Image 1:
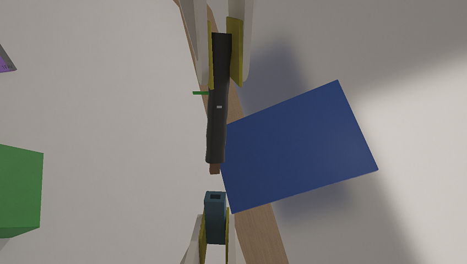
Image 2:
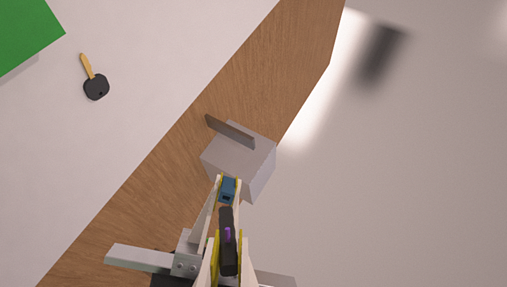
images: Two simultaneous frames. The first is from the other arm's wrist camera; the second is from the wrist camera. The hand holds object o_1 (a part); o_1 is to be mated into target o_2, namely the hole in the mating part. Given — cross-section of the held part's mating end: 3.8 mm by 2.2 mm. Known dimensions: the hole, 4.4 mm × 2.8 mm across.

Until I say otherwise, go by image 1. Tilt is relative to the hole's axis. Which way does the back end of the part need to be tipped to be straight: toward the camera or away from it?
The back end needs to be tipped toward the camera.

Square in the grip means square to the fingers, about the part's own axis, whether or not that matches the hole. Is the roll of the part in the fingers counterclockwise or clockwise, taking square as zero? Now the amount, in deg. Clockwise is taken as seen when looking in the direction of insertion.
Can't tell exactly from this view: somewhere between 11° clockwise and 28° counterclockwise. I'd look again from closer, or from another side.

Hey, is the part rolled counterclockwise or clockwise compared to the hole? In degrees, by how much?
Hard to tell from this view: somewhere between 8° counterclockwise and 47° counterclockwise. I'd look again from closer, or from another side.

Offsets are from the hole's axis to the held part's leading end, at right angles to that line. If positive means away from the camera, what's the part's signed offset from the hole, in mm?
+1 mm

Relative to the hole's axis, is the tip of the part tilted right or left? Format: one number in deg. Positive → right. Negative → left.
-5

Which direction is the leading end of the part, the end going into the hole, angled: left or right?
left
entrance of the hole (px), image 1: (215, 196)
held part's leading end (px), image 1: (214, 173)
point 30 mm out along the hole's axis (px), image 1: (212, 130)
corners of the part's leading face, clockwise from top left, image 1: (209, 171), (218, 171), (219, 174), (210, 174)
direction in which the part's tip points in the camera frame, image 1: [-0.07, 0.93, 0.35]
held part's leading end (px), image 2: (225, 206)
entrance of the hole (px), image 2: (226, 198)
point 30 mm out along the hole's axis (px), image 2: (222, 227)
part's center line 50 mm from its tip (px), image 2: (229, 266)
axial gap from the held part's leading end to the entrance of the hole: 1.1 cm
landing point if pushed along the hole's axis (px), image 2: (226, 196)
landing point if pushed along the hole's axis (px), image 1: (215, 194)

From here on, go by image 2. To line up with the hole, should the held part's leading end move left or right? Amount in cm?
0.0 cm

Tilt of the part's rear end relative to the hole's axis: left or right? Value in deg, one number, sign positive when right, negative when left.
5

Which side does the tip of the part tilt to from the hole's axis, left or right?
left
